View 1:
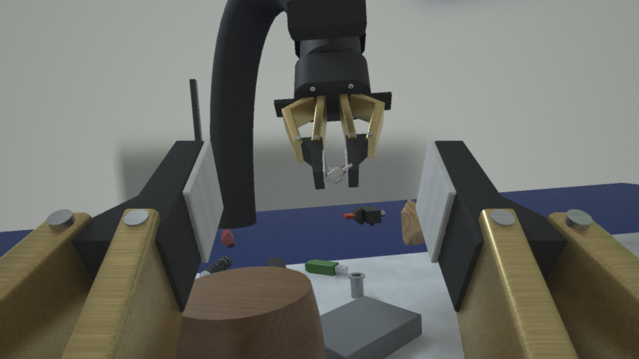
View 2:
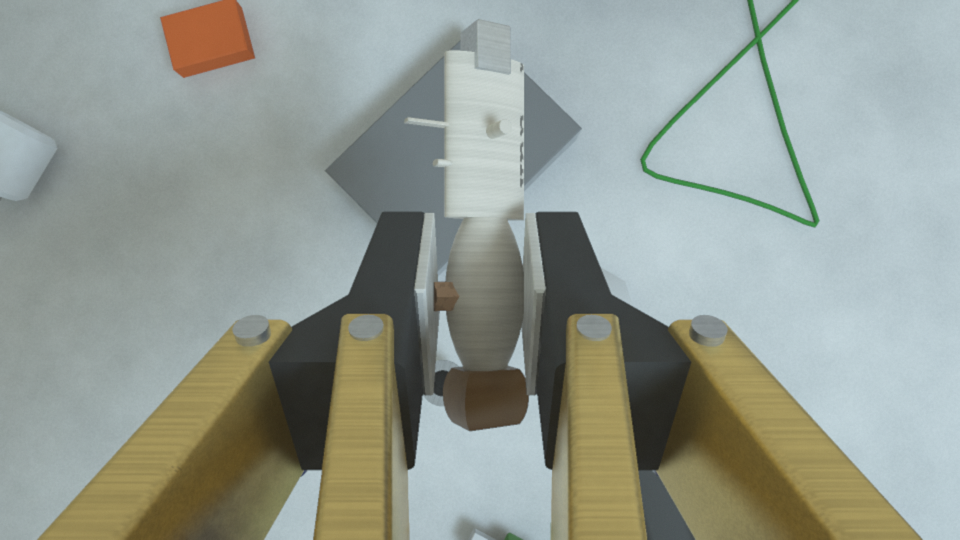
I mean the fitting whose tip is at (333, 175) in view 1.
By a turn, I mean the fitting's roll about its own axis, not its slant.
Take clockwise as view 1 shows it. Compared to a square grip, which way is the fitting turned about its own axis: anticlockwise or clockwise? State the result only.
Anticlockwise

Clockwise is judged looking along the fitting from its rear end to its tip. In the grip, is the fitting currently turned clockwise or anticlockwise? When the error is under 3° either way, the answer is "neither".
Clockwise

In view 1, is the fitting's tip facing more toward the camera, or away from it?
Toward
